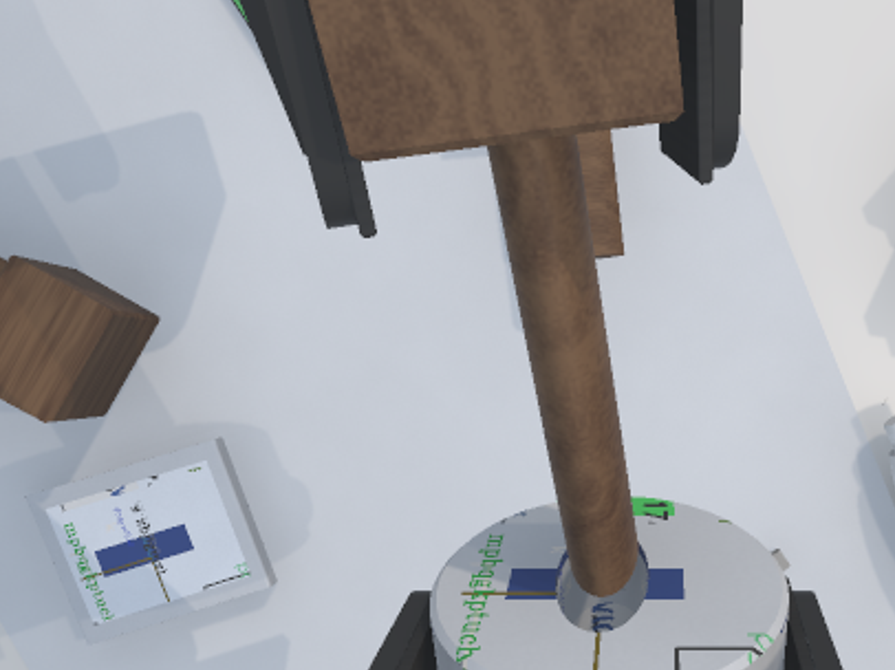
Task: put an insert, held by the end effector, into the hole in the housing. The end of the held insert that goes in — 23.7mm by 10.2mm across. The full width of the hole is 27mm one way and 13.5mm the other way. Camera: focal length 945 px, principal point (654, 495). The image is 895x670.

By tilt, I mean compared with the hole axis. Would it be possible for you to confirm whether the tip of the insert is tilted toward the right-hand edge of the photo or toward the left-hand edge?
It is tilted toward the right-hand edge.
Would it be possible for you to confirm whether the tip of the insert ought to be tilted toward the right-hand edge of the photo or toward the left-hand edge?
It ought to be tilted toward the left-hand edge.
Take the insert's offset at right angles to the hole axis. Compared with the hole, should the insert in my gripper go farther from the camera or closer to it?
It should go closer to the camera.
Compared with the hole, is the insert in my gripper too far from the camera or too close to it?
It's too far from the camera.
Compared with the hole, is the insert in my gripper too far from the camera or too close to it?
It's too far from the camera.
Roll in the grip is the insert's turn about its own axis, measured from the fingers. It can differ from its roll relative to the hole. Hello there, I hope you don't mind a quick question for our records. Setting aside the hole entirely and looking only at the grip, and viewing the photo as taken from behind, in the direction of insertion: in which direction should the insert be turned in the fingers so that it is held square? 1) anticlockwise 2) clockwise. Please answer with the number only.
1
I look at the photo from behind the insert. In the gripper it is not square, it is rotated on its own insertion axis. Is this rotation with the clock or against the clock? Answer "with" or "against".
with
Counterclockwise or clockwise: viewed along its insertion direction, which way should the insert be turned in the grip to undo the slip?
It should be turned counterclockwise in the grip.
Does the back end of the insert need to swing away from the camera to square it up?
Yes
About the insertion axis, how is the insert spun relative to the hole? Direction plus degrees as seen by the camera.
CCW 3.3°
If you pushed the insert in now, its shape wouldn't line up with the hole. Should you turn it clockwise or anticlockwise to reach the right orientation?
Turn it clockwise.
